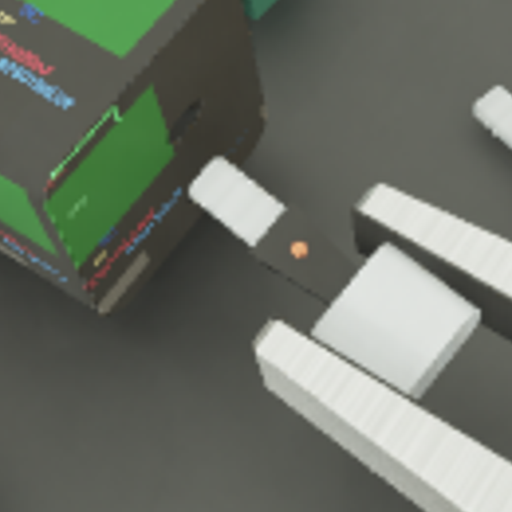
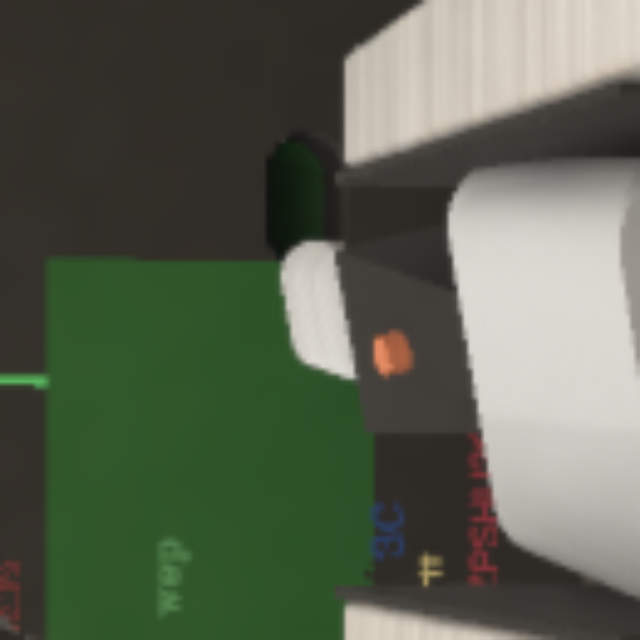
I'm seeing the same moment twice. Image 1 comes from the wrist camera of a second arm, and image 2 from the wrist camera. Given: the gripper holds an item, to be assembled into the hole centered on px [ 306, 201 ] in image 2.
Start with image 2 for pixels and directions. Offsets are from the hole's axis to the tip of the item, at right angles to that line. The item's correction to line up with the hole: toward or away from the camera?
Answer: Away
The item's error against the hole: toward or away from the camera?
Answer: Toward
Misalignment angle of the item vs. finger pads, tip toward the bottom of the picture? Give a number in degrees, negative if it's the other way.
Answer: -8
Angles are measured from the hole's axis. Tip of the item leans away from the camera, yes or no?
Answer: Yes
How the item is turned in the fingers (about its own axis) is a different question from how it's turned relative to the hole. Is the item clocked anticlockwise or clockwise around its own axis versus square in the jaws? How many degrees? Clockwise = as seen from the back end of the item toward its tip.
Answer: anticlockwise, 13°
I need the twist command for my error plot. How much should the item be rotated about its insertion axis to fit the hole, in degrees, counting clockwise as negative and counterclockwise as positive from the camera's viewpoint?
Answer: -13°
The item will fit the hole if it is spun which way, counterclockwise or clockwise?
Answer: clockwise
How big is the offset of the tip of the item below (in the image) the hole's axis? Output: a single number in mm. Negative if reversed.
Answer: 7
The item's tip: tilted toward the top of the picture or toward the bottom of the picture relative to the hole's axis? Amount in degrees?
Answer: up, 8°
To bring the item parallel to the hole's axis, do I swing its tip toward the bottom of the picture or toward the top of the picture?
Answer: down
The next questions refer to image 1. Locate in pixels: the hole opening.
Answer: [185, 122]
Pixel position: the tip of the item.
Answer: [205, 176]
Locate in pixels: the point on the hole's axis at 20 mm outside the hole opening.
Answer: [270, 171]
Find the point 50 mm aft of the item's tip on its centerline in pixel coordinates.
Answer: [412, 342]
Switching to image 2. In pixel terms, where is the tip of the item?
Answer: [316, 304]
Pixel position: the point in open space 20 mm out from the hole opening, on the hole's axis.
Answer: [407, 170]
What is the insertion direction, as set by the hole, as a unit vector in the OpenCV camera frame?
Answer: [-0.20, 0.00, 0.98]
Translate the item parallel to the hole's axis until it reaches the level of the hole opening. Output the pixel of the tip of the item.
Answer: [261, 314]
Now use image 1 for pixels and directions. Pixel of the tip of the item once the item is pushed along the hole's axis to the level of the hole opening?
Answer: [153, 146]
